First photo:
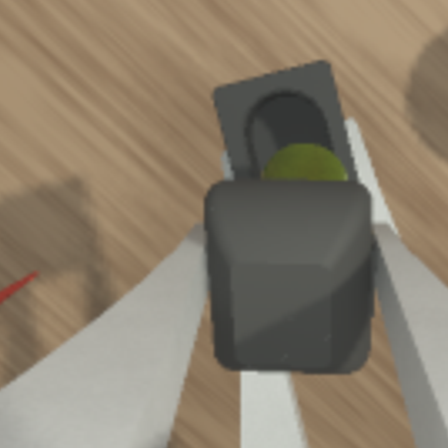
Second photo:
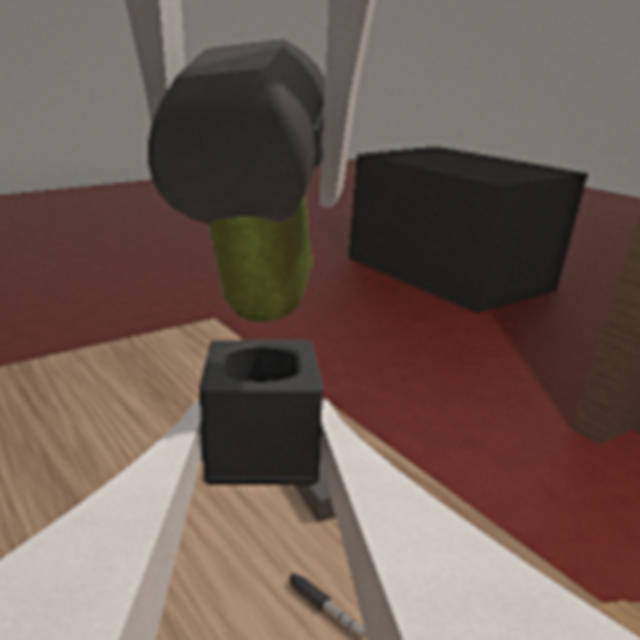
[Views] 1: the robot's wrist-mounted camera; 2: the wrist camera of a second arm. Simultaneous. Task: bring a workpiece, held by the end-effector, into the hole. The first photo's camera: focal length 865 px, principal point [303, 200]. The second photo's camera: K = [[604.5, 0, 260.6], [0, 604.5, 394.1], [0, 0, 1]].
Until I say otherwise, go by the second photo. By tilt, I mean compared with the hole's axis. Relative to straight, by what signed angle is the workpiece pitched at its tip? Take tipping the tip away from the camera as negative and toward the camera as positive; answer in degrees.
-19°
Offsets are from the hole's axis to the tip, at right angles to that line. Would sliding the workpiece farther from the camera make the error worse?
No
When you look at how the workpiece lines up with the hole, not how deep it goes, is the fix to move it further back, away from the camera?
Yes
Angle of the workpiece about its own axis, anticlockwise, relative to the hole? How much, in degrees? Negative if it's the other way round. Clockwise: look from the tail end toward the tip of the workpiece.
-14
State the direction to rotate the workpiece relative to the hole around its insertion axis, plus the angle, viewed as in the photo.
counterclockwise, 14°
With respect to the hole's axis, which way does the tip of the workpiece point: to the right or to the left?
right
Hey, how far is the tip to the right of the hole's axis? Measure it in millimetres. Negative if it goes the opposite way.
+2.4
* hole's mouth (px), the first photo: [289, 151]
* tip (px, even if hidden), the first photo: [307, 196]
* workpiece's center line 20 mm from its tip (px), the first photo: [298, 237]
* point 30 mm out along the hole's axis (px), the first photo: [283, 154]
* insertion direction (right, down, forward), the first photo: [0.03, -0.07, 1.00]
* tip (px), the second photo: [270, 292]
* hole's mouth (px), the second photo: [261, 361]
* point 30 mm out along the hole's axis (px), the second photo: [261, 242]
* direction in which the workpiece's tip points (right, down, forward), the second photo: [0.15, 0.75, 0.65]
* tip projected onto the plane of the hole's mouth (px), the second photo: [270, 375]
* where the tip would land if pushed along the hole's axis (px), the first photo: [308, 190]
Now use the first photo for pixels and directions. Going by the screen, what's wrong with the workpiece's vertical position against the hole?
It's low
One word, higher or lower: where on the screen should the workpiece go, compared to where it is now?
higher
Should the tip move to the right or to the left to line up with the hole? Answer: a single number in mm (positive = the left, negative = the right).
+4.7
